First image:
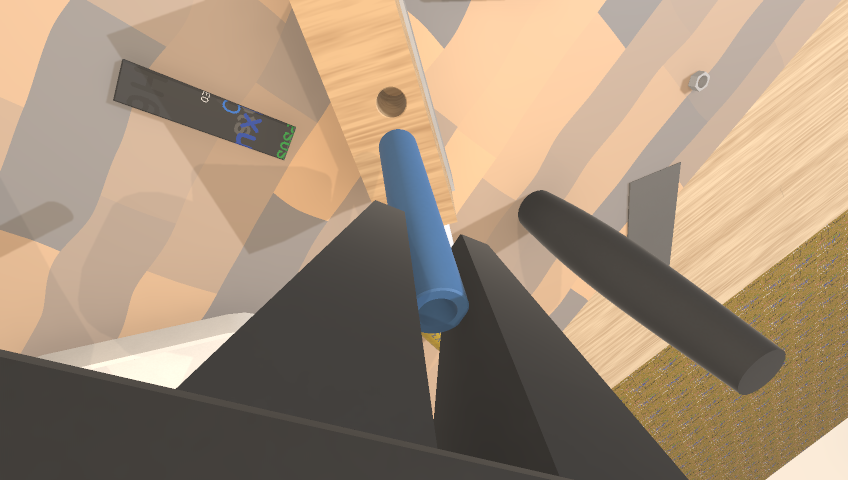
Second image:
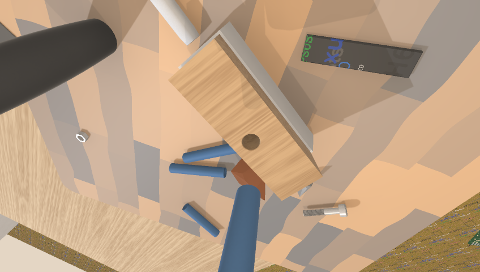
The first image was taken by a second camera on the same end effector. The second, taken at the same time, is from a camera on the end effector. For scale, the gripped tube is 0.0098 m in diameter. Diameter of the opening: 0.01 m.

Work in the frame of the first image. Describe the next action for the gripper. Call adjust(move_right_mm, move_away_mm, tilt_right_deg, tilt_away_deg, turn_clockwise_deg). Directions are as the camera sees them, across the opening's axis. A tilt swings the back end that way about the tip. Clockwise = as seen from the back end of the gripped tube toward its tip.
adjust(-2.9, 0.7, -7, -3, 0)
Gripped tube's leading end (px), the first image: (398, 147)
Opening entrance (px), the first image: (391, 102)
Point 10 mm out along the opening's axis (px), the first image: (390, 112)
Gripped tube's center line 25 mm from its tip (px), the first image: (410, 199)
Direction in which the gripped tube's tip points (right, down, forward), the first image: [-0.17, -0.61, 0.78]
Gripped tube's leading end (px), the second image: (248, 194)
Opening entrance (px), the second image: (251, 142)
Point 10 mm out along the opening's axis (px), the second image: (251, 151)
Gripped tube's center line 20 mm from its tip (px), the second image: (241, 234)
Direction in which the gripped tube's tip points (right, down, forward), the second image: [0.12, -0.44, 0.89]
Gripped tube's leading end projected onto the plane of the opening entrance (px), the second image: (246, 144)
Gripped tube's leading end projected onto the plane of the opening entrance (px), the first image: (400, 101)
